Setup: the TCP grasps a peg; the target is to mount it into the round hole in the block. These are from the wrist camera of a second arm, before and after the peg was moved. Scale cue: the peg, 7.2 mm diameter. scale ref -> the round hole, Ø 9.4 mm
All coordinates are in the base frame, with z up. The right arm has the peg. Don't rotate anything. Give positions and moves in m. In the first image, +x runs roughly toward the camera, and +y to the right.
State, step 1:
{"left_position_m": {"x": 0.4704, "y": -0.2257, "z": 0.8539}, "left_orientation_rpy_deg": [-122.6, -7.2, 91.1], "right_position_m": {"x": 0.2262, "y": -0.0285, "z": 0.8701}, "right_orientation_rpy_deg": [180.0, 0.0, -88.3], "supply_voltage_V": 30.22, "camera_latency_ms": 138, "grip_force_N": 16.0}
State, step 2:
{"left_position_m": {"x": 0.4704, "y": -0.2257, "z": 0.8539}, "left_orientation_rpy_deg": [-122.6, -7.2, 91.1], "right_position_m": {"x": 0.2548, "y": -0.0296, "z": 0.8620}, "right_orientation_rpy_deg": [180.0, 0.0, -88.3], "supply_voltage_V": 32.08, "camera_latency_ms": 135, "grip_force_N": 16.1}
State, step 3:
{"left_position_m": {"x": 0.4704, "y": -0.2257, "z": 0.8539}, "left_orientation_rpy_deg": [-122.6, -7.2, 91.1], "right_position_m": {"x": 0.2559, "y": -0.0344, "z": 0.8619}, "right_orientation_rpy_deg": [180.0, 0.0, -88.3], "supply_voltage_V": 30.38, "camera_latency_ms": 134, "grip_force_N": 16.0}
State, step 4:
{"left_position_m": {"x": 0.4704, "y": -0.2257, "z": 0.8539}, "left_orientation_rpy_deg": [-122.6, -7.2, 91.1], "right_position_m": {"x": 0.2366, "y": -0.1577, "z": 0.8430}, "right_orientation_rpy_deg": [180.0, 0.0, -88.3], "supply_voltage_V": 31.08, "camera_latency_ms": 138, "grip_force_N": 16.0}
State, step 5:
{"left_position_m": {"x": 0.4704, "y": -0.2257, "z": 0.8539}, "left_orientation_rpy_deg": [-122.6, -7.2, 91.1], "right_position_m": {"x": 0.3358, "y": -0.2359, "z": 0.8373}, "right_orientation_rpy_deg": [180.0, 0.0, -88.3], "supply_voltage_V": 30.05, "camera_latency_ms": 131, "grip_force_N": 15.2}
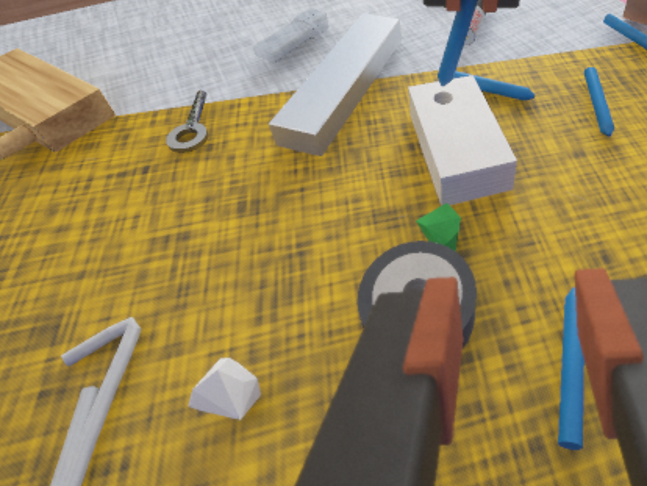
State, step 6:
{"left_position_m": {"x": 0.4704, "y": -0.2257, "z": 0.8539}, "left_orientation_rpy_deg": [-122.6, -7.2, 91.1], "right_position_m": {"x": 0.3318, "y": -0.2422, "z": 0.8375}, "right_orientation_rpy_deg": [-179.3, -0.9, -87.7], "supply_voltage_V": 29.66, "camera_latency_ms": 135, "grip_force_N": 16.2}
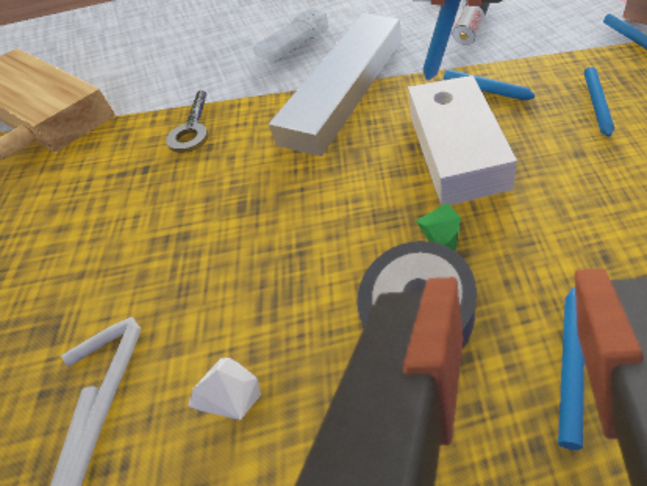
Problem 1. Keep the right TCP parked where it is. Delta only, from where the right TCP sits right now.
{"x": 0.0000, "y": 0.0000, "z": 0.0000}
